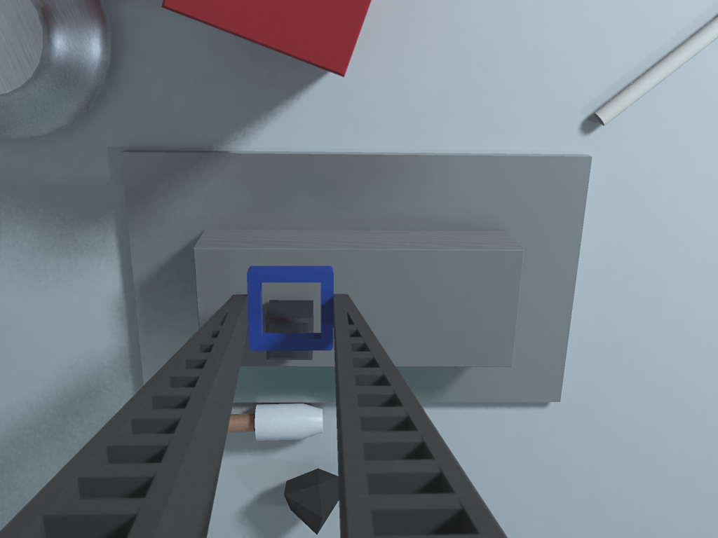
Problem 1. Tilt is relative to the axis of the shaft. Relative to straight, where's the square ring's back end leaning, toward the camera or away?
It's leaning toward the camera.

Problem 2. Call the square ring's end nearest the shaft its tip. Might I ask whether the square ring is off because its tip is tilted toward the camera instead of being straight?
No

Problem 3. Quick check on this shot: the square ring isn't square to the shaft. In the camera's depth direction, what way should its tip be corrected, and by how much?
Toward the camera, 4°

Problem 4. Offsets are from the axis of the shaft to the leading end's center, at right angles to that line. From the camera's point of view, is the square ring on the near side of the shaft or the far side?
The near side.
